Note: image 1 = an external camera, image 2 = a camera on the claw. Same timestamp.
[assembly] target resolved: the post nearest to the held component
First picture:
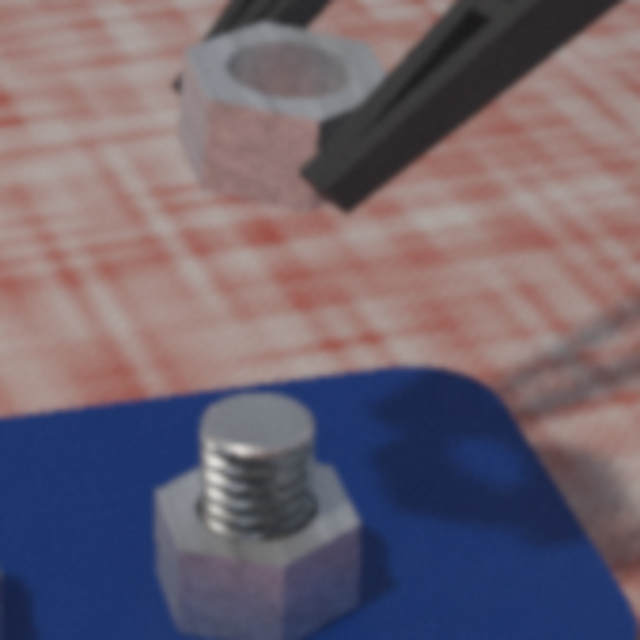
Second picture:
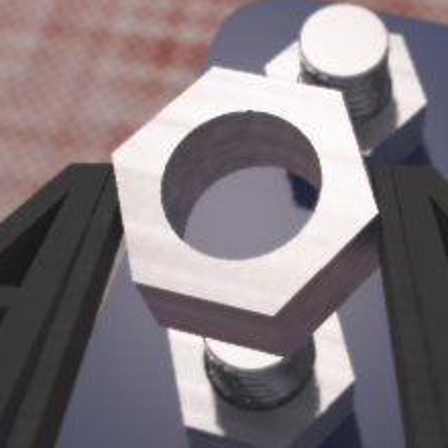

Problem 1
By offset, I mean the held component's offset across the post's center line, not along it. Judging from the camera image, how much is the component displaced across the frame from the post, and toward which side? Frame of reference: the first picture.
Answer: 2.2 mm toward the right

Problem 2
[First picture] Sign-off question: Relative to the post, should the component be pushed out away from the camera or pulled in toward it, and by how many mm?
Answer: In toward the camera, 4.2 mm

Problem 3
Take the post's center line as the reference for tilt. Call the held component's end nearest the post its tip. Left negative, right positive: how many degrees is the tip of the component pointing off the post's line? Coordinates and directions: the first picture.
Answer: -4.2°
